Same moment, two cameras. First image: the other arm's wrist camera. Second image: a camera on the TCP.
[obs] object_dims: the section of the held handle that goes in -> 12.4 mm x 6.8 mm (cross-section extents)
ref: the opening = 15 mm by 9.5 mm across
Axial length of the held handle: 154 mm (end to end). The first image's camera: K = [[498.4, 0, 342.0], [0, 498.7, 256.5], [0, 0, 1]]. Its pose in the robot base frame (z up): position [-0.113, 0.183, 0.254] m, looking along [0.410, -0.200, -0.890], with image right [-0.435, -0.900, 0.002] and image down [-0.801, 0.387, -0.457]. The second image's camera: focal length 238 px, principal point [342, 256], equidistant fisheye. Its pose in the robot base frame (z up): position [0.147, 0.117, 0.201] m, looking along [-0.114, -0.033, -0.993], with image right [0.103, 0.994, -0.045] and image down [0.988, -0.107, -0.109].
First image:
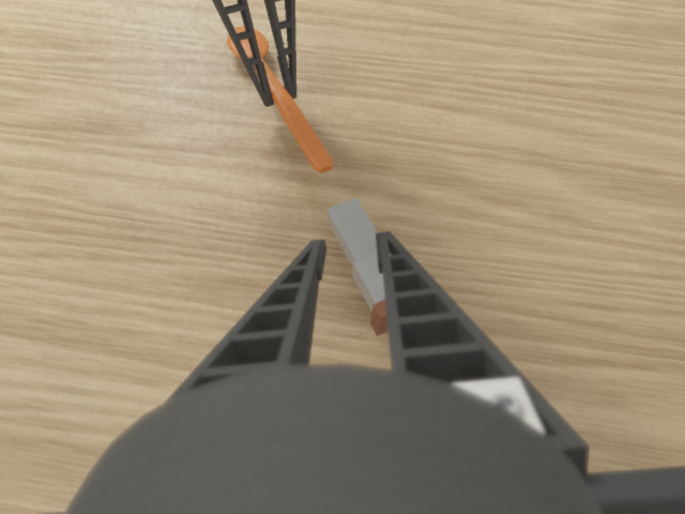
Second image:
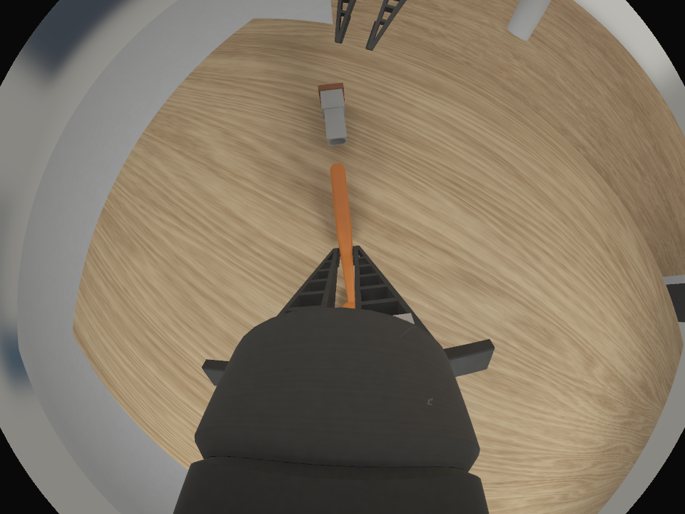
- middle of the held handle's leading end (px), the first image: [326, 169]
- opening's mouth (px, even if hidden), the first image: [341, 209]
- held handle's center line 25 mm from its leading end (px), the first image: [308, 141]
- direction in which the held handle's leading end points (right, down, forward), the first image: [0.43, 0.75, -0.49]
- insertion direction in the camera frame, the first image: [0.44, 0.80, -0.41]
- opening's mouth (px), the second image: [337, 141]
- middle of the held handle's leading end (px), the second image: [336, 164]
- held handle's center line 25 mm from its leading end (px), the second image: [339, 192]
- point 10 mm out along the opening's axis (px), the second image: [338, 150]
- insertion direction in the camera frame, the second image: [-0.10, -0.99, 0.11]
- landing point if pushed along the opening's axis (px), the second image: [334, 139]
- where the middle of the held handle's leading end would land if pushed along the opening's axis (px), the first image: [345, 203]

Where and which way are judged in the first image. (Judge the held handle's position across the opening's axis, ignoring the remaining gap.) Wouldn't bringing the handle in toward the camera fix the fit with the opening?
No

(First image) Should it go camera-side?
No.

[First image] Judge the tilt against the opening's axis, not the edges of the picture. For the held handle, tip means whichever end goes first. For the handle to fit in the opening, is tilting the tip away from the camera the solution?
Yes
